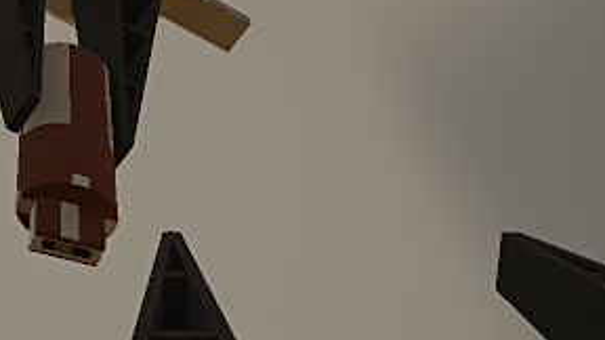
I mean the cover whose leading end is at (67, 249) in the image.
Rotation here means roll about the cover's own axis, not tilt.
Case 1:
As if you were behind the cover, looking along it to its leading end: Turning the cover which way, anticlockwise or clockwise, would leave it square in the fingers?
Anticlockwise
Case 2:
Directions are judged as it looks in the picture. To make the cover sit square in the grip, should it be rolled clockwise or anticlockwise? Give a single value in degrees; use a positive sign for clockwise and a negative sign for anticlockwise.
14
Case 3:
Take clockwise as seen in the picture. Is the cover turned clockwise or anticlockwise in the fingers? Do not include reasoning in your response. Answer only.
Anticlockwise
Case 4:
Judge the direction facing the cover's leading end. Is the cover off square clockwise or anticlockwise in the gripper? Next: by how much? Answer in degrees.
14° anticlockwise
